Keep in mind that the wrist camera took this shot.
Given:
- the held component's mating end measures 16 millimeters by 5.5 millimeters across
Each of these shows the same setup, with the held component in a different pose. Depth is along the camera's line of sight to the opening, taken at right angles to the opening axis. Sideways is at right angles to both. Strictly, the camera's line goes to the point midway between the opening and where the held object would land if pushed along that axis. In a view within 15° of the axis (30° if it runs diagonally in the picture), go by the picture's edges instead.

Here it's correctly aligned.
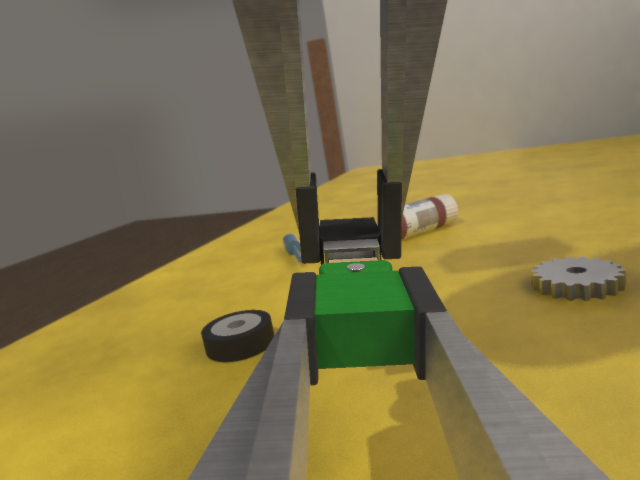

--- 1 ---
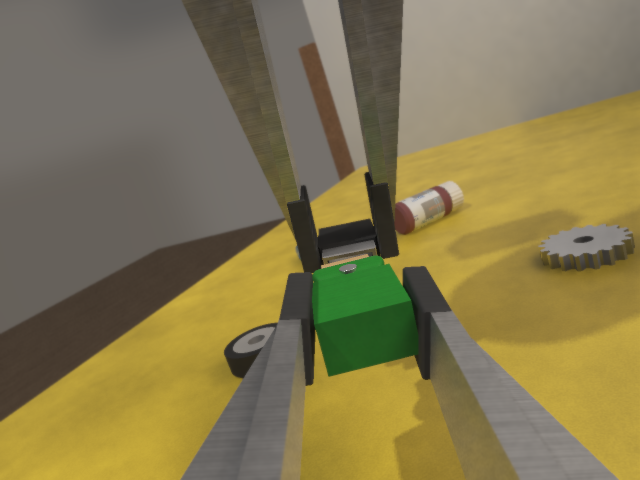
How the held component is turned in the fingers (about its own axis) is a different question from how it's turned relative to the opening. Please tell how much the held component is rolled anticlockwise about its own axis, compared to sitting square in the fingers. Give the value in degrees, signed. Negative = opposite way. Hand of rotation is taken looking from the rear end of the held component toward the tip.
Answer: +10
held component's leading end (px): (346, 266)
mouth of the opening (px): (351, 263)
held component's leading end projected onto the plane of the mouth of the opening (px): (344, 256)
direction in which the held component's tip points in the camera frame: [-0.07, -0.26, 0.96]

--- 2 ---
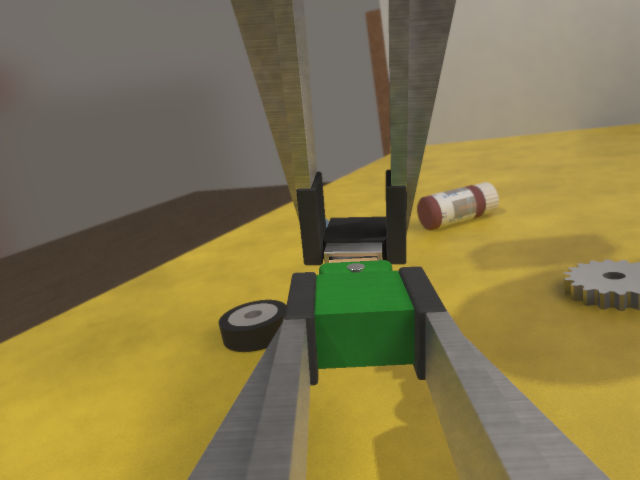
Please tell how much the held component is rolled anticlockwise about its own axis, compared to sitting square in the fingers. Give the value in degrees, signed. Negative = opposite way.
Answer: 0
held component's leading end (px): (353, 266)
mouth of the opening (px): (353, 264)
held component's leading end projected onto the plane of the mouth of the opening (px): (353, 264)
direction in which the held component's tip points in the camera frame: [-0.01, -0.27, 0.96]

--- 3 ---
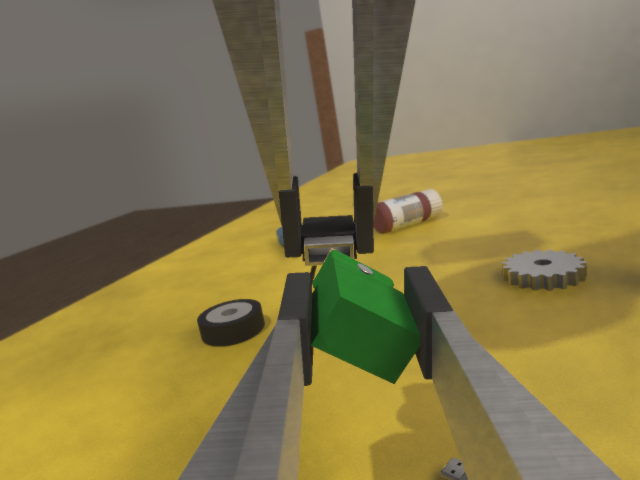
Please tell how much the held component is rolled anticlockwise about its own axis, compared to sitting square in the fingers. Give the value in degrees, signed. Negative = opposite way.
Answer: -32
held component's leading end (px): (348, 264)
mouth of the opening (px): (329, 254)
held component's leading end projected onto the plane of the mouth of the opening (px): (344, 240)
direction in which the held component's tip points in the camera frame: [-0.05, -0.29, 0.96]

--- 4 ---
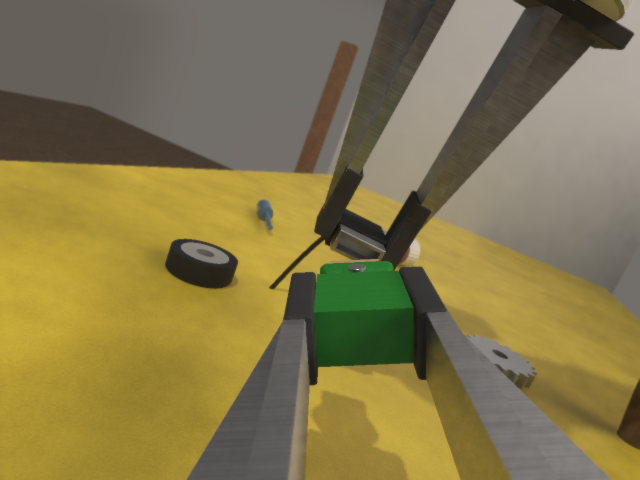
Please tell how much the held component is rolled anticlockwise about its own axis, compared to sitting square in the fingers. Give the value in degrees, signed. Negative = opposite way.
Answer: 0
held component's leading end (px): (354, 267)
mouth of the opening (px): (358, 250)
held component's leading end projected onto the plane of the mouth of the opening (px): (351, 247)
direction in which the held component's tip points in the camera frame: [0.01, -0.25, 0.97]

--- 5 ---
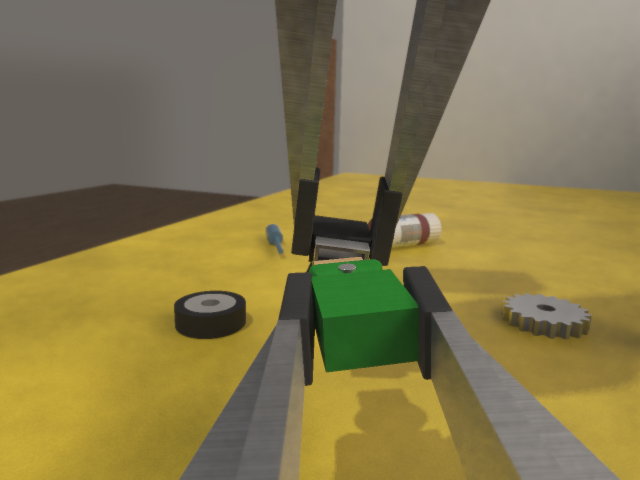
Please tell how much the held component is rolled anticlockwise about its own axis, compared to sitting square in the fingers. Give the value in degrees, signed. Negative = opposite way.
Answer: 0
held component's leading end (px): (337, 266)
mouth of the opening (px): (341, 258)
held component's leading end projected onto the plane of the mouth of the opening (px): (337, 256)
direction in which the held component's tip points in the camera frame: [-0.14, -0.27, 0.95]

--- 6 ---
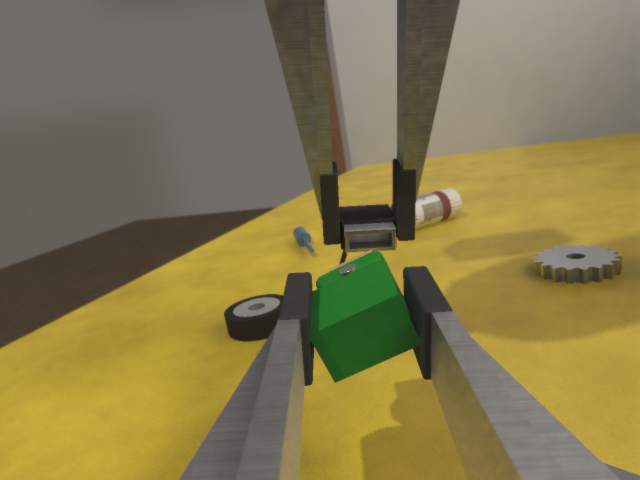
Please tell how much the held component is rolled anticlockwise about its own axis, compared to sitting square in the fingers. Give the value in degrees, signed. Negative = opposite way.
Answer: +24
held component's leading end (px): (353, 266)
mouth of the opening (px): (370, 240)
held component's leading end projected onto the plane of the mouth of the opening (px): (349, 245)
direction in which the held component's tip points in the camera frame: [-0.01, -0.27, 0.96]

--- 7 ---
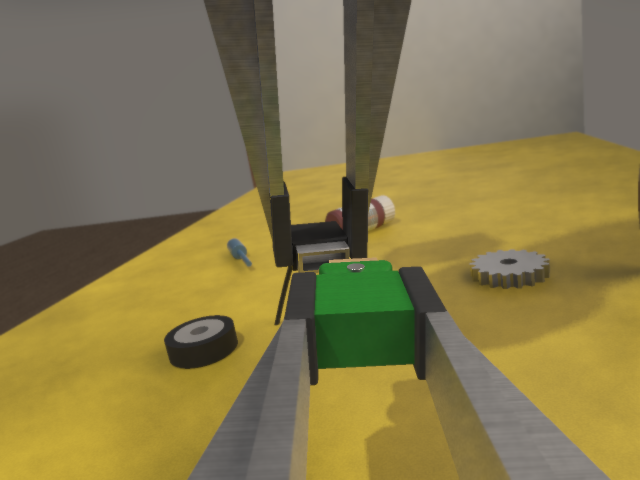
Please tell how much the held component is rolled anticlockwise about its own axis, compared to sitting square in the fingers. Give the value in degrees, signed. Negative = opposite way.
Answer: 0
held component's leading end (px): (353, 266)
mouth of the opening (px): (324, 261)
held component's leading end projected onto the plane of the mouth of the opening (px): (341, 248)
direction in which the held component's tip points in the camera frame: [-0.01, -0.27, 0.96]
